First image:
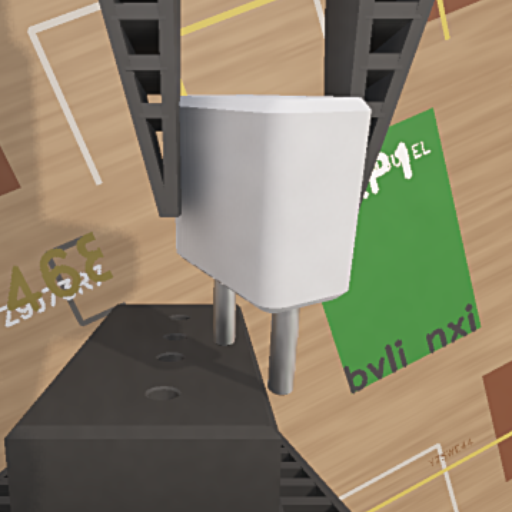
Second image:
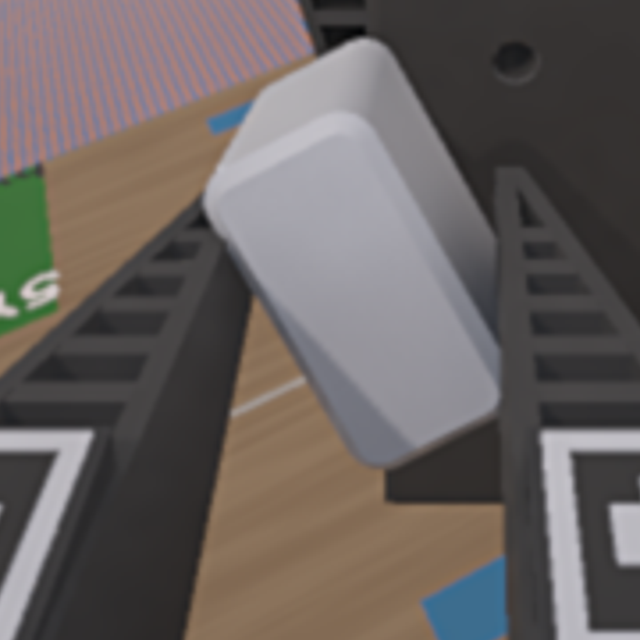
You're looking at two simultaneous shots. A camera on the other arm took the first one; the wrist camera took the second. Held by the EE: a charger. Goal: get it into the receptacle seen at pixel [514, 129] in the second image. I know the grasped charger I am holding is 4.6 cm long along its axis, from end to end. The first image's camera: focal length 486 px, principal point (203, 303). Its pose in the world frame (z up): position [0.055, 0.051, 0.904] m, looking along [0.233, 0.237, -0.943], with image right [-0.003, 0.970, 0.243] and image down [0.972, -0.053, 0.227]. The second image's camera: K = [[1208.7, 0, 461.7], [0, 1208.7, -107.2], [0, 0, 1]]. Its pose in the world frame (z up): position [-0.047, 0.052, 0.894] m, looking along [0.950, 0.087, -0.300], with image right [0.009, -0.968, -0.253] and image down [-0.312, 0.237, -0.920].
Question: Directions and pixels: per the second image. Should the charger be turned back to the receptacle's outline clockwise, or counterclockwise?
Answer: clockwise

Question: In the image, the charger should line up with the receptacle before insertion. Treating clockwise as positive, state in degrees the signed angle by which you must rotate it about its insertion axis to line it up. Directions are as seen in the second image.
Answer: +28°

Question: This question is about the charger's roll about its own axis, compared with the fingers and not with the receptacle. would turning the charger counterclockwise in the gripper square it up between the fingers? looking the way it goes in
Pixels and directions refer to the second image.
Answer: no

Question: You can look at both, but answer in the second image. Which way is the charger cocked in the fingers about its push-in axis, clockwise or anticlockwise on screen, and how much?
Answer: anticlockwise, 28°

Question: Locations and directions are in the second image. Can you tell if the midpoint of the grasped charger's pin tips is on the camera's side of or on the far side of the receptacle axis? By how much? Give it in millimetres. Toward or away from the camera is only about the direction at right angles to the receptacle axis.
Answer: Camera's side, 0.6 mm

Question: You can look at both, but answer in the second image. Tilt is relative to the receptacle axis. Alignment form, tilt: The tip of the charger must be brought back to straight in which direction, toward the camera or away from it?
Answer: The tip must be brought back 12° toward the camera.

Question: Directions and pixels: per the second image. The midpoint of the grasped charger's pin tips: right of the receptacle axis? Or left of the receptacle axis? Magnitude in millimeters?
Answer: Left, 15.5 mm

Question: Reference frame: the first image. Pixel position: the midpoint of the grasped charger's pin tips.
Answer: (249, 363)

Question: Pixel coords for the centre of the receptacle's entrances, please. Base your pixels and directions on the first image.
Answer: (167, 373)

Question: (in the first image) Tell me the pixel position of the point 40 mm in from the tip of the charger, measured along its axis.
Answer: (259, 137)

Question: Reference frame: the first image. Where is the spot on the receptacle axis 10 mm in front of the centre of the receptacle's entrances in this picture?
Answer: (166, 322)

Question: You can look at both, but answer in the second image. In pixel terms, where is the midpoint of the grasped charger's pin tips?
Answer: (391, 131)

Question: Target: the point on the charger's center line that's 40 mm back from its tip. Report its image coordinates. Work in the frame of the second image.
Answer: (365, 273)

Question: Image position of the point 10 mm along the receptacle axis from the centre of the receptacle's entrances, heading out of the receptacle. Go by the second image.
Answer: (517, 172)

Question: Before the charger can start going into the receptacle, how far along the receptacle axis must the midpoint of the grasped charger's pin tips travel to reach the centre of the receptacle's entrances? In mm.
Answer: 2.2 mm

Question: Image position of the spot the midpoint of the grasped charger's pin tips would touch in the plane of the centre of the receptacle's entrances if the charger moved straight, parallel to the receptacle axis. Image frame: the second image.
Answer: (392, 122)

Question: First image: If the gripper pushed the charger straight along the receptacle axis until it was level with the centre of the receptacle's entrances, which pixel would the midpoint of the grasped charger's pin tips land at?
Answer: (249, 375)

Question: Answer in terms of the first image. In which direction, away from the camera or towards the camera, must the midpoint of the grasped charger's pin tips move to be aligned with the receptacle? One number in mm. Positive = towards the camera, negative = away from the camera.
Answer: -0.9

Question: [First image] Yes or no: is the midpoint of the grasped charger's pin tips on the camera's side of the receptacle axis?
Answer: Yes

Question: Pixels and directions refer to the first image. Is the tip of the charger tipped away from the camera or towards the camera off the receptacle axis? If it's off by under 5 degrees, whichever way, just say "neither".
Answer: Away

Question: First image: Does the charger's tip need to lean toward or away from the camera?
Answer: It needs to lean toward the camera.
